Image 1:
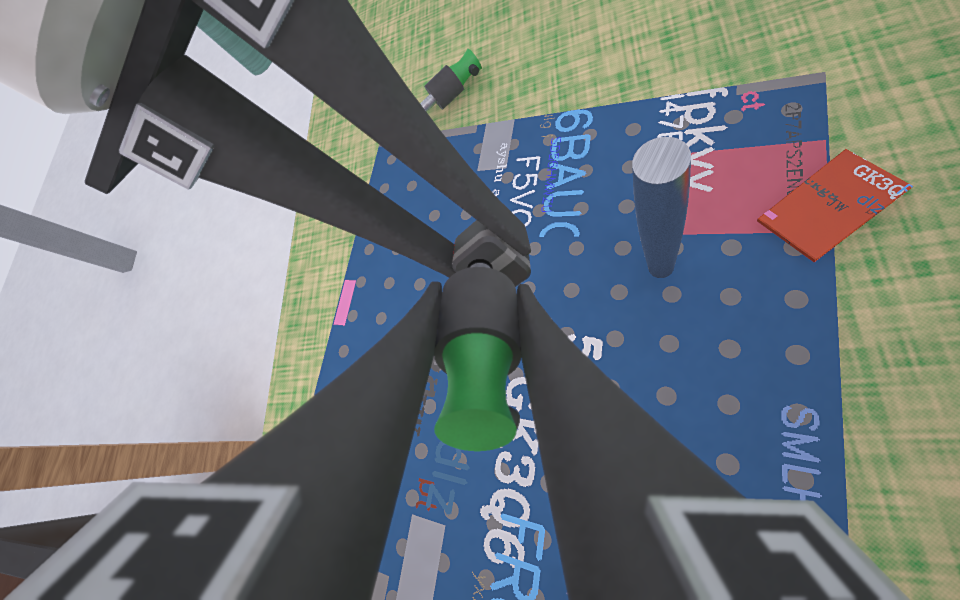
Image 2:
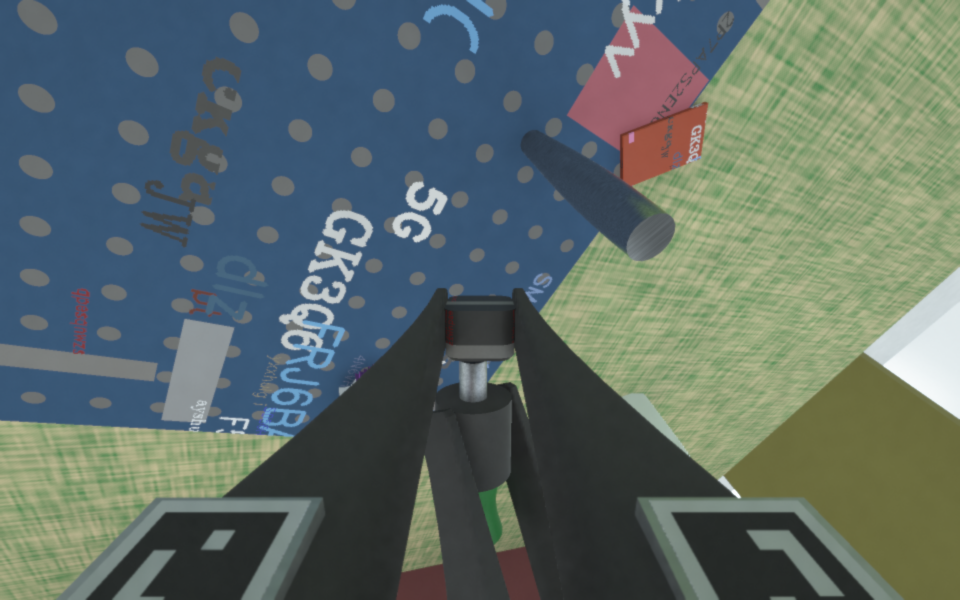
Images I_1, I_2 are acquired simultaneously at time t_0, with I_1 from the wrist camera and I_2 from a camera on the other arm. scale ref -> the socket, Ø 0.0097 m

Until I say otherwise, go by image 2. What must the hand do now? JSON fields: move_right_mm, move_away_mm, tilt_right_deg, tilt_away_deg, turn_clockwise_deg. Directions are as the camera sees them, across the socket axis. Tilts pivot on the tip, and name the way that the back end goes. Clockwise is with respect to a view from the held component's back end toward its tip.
{"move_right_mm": 0.0, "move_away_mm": 0.0, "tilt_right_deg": 0, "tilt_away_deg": 0, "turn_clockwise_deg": 0}
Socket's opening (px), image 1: [480, 269]
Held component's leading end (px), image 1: [480, 272]
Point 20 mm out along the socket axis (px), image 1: [478, 305]
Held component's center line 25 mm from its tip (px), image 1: [478, 320]
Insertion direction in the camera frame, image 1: [0.02, -0.68, 0.73]
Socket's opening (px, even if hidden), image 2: [473, 353]
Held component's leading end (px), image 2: [473, 359]
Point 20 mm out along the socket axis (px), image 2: [473, 409]
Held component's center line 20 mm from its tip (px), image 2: [473, 414]
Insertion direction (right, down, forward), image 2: [0.00, -0.98, -0.19]
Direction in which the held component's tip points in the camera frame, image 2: [0.00, -0.98, -0.19]
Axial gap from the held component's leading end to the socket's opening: 2.0 mm
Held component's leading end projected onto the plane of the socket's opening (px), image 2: [473, 353]
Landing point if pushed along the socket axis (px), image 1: [480, 269]
